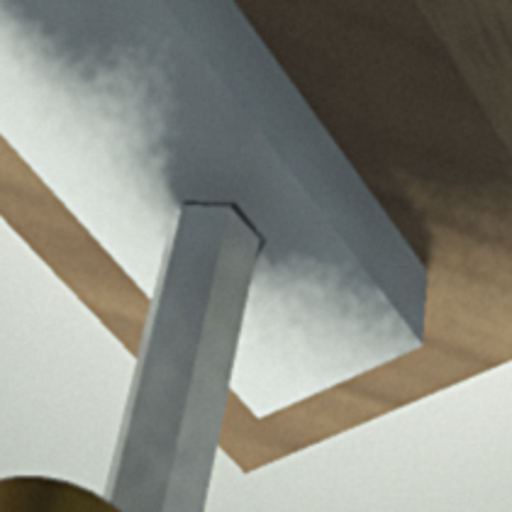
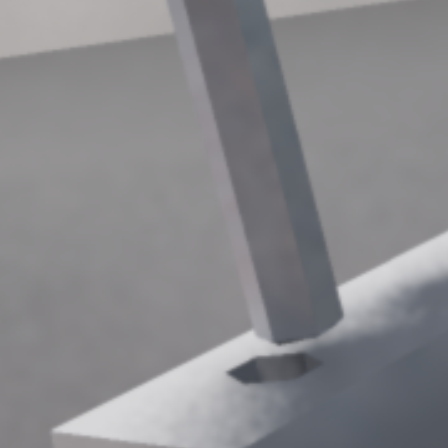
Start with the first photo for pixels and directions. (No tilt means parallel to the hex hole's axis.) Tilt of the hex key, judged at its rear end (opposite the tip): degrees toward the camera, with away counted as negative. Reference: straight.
-7°
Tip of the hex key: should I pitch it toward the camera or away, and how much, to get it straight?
Away, 7°
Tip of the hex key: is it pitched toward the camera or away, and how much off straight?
Toward, 7°
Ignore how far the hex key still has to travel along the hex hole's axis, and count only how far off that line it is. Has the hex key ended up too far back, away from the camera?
No
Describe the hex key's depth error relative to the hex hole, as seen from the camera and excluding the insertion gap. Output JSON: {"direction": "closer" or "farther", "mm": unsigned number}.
{"direction": "closer", "mm": 3}
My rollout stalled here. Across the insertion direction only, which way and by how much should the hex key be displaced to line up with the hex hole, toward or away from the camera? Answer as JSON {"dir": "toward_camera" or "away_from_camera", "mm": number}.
{"dir": "away_from_camera", "mm": 3}
